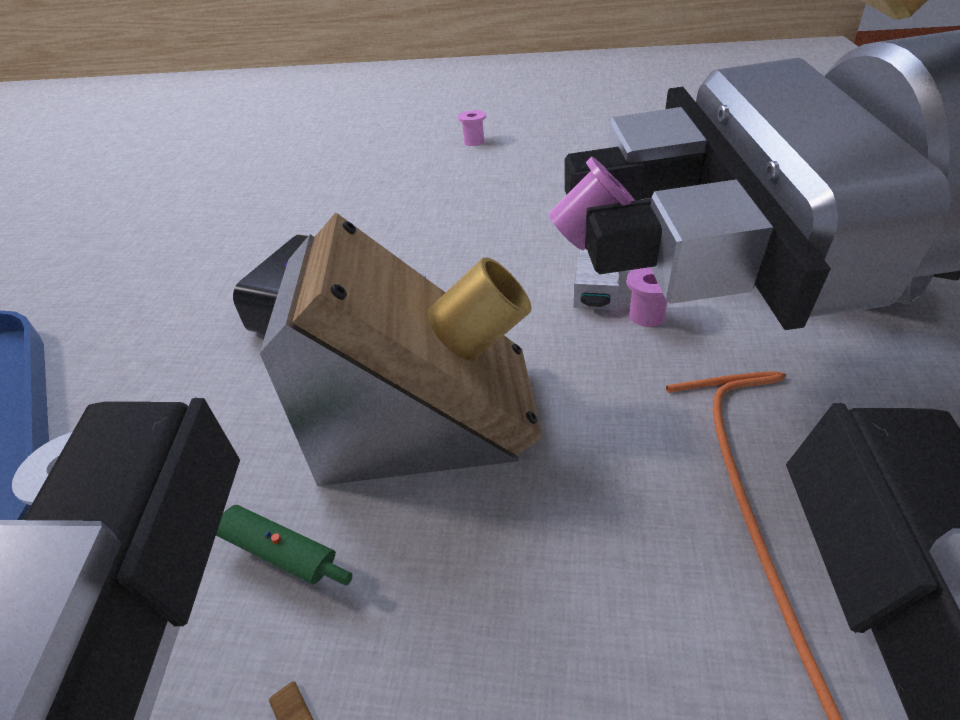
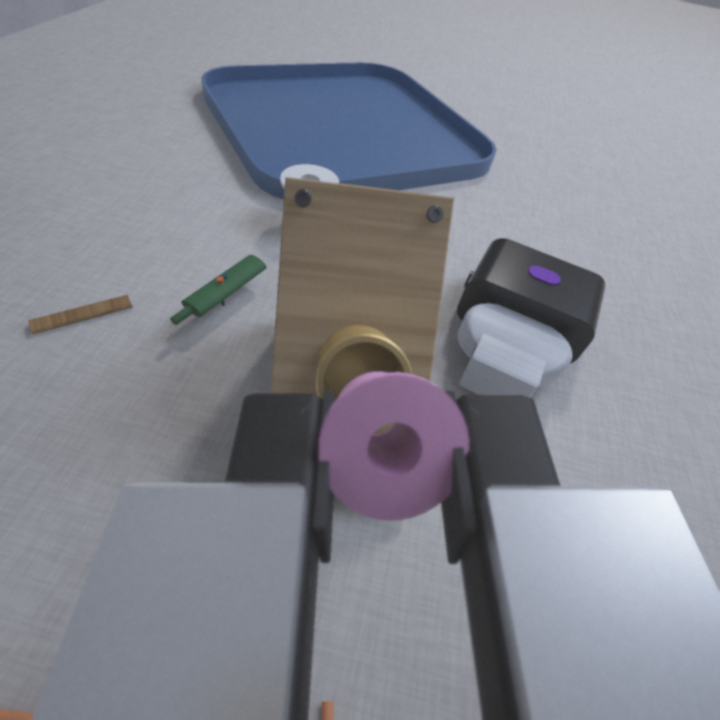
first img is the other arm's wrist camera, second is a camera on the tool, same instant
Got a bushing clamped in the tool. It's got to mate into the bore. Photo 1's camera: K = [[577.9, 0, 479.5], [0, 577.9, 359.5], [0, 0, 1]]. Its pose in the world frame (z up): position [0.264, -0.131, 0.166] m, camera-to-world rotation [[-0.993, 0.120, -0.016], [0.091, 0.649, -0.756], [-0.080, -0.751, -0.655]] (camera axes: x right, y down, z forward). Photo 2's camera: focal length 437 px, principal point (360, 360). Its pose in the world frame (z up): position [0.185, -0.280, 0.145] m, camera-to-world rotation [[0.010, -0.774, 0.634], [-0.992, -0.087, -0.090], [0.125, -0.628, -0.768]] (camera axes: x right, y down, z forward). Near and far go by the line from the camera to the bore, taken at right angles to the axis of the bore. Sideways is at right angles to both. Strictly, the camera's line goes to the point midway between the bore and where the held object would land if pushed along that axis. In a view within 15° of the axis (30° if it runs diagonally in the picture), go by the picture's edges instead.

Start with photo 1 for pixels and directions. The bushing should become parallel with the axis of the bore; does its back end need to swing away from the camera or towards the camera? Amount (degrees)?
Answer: 1° away

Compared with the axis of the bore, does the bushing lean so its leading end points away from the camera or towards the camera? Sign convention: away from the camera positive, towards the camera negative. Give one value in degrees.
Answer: 1

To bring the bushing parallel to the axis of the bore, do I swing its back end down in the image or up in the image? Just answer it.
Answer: Down
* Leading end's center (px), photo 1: (566, 231)
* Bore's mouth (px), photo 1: (507, 284)
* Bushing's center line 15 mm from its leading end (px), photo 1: (602, 196)
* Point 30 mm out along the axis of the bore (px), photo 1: (576, 222)
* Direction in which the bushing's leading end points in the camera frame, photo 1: [-0.66, 0.61, 0.43]
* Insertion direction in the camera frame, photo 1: [-0.69, 0.59, 0.42]
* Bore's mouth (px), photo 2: (364, 383)
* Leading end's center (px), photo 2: (377, 413)
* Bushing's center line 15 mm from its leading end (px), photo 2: (389, 438)
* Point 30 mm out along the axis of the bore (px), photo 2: (379, 419)
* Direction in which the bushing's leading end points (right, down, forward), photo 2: [-0.09, -0.13, 0.99]
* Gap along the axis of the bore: 26.0 mm
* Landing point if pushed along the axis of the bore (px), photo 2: (365, 383)
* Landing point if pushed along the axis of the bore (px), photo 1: (507, 284)

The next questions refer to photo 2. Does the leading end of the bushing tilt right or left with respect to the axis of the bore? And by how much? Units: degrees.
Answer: 1° left
